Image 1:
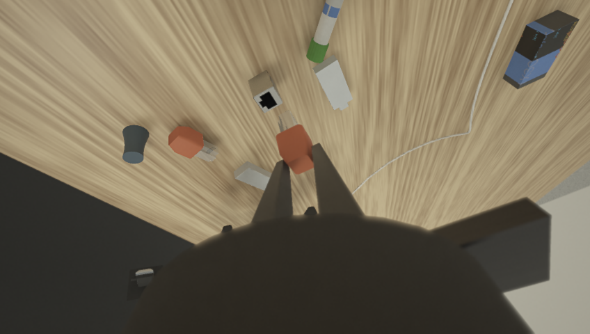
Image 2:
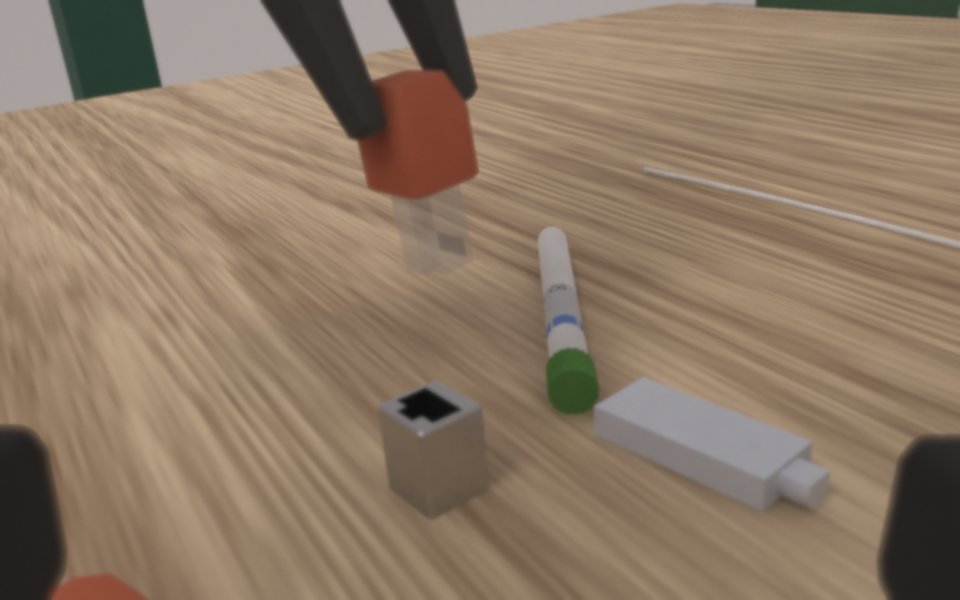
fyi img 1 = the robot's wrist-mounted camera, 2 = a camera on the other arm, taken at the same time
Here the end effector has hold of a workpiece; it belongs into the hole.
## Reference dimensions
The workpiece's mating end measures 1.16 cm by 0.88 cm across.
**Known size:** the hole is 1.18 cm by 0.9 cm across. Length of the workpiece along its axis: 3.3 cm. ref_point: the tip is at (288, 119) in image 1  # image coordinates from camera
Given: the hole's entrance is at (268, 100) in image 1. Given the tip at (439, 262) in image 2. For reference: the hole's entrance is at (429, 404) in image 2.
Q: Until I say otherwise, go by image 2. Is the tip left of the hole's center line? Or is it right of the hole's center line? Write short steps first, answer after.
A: Tip at (439, 262), hole at (429, 404)
Gap along the axis ≈ 25.4 mm
Pushed straight in, it lands at (452, 386)
Its miss has a component of 25.1 px right
Scale that way ≈ 5.34 px/mm
Offset = 25.1 / 5.34 = 4.7 mm
Final answer: right
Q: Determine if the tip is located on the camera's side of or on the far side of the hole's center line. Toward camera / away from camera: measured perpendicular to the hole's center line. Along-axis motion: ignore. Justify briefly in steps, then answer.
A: Image 2: tip at (439, 262), hole at (429, 404)
Image 1: tip at (288, 119), hole at (268, 100)
Let g be the gap along the axis, d the offset away from image 2's camera, and s the offset to the right in image 2
s ≈ 4.7 mm
In image 2 it looks 25.0 mm out along the axis: 0.87 g + 0.5 d - 0.01 s = 25.0
In image 1 it looks 12.8 mm out along the axis: 0.62 g - 0.73 d + 0.3 s = 12.8
Solving: g = 25.4 mm, d = 5.9 mm
Final answer: far side
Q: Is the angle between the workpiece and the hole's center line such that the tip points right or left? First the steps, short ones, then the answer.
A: Tip at (439, 262)
30 mm back along its center line: (405, 95)
If it were straight, that would be at (422, 93)
The difference has a component of 16.4 px left
At about 6.05 px/mm, that's 16.4 / 6.05 = 2.7 mm
Its back end leans asin(2.7 / 30) = 5° that way, so its tip points right
Final answer: right
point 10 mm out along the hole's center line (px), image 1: (272, 110)
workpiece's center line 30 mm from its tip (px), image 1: (300, 160)
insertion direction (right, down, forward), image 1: [-0.29, -0.76, 0.58]
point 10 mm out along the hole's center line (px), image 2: (423, 356)
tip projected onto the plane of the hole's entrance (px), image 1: (277, 92)
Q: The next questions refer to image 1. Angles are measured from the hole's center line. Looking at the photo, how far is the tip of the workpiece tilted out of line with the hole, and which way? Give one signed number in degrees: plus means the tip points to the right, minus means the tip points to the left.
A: 5°
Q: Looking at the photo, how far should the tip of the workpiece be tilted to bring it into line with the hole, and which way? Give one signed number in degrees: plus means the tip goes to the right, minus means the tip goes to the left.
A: -5°
